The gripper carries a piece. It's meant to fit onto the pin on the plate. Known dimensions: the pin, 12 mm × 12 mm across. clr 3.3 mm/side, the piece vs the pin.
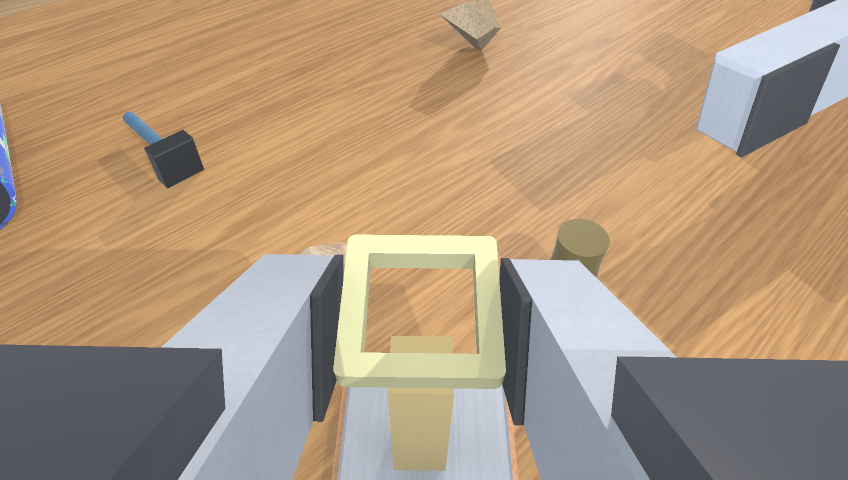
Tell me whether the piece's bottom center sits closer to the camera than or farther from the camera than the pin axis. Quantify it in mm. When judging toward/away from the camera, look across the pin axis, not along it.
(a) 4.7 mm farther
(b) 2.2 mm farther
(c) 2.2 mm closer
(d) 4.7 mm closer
b
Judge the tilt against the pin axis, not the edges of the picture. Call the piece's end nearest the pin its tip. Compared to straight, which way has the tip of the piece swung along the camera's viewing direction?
Away from the camera
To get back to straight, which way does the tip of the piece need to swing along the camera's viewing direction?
Toward the camera
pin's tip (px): [421, 363]
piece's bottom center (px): [421, 314]
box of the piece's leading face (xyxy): [336, 249, 502, 389]
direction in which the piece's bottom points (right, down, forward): [0.00, 0.58, 0.82]
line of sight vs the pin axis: 29°
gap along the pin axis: 13.1 mm
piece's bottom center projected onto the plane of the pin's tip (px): [420, 353]
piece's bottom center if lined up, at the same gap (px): [422, 324]
